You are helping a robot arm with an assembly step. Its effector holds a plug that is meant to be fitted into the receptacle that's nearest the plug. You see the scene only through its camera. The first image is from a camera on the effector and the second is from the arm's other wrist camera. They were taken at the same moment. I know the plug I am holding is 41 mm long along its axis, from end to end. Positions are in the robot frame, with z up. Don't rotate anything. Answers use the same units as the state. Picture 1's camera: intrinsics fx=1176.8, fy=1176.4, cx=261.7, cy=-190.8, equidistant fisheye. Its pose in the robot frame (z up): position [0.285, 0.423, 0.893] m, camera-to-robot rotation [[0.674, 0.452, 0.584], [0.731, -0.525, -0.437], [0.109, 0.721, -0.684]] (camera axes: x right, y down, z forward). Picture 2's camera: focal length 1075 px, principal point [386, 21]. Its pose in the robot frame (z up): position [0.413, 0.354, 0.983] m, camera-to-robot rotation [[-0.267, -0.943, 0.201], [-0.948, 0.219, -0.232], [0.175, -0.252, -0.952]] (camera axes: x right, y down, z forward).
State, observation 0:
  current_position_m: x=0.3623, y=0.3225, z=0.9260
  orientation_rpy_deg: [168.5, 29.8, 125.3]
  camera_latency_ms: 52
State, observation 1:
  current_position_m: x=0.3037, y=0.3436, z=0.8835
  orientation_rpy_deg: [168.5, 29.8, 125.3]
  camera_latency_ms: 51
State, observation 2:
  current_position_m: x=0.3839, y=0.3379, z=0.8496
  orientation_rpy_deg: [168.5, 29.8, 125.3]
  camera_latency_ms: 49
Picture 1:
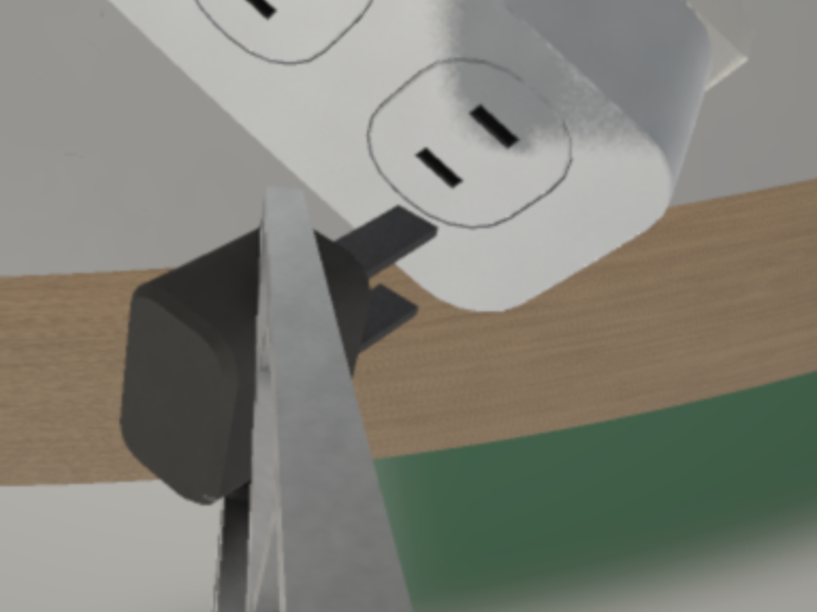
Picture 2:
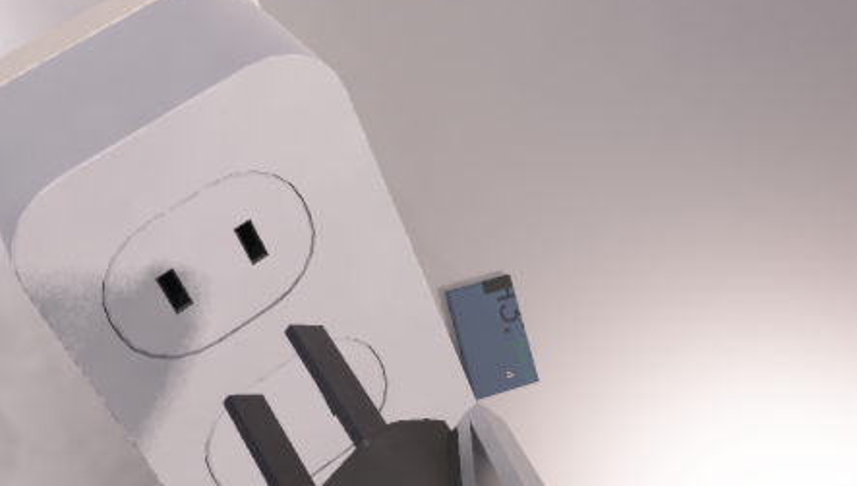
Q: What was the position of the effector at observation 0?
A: x=0.3623, y=0.3225, z=0.9260
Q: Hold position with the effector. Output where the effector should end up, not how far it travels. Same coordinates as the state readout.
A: x=0.3839, y=0.3379, z=0.8496
